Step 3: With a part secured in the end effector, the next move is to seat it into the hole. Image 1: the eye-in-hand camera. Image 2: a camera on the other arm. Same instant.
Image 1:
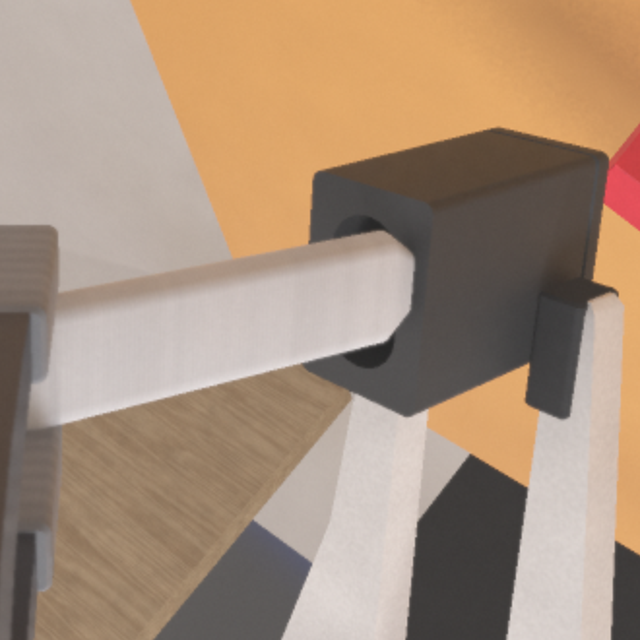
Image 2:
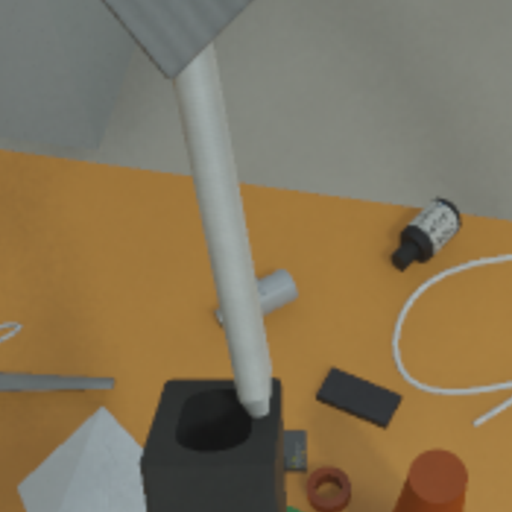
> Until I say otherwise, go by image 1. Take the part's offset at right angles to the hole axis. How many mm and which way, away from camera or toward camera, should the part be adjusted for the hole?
7.6 mm away from the camera.
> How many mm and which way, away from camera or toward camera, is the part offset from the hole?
7.6 mm toward the camera.
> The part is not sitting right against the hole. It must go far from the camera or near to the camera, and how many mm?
Far from the camera, by 7.6 mm.
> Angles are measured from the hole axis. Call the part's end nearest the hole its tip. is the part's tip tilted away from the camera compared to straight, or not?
no
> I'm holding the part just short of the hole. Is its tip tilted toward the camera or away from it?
Toward the camera.
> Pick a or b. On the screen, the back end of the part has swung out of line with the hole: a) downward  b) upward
b
